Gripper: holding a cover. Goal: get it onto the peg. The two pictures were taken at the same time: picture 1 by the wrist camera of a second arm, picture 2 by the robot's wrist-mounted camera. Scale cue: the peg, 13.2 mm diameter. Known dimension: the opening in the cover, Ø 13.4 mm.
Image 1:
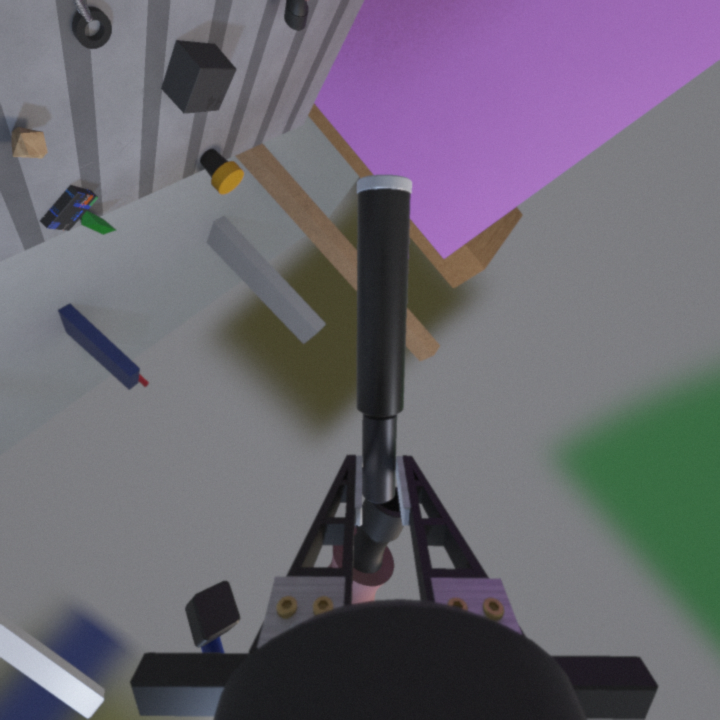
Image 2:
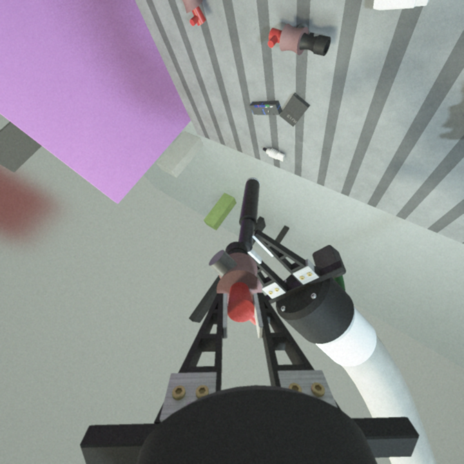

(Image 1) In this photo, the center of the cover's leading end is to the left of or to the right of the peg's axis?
Right

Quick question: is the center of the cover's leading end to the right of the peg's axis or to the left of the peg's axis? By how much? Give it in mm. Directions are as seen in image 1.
Right, 5 mm

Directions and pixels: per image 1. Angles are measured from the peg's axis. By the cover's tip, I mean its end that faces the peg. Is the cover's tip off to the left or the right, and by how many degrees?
The right, 20°

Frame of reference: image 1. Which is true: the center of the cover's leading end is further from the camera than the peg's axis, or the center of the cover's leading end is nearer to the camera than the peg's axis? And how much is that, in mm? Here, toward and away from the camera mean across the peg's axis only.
Further, 5 mm

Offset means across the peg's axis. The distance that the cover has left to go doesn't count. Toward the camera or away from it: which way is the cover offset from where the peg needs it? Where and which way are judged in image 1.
Away

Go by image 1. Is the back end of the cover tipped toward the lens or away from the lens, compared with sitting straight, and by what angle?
Away from the lens, 7°

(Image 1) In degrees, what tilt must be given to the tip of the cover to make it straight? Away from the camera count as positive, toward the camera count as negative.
+7°

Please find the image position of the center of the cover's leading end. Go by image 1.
[390, 498]

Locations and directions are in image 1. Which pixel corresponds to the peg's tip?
[378, 496]

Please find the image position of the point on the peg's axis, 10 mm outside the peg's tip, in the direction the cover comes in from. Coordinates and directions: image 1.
[377, 519]

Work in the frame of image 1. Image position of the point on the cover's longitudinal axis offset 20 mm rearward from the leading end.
[373, 534]

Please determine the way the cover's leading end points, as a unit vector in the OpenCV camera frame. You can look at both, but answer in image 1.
[0.34, -0.88, -0.33]

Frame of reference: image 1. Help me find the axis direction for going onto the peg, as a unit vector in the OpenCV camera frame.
[0.01, -0.98, -0.21]

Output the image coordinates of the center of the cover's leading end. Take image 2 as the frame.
[236, 251]

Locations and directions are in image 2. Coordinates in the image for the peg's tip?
[244, 248]

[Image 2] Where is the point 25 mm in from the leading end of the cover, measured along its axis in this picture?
[237, 265]

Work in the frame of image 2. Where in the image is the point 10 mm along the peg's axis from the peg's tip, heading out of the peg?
[243, 257]

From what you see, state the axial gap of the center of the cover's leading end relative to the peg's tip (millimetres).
4 mm

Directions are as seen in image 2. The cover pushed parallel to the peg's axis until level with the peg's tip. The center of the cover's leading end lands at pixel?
[236, 248]

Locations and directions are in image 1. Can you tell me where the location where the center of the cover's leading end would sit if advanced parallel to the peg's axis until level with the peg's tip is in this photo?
[390, 490]
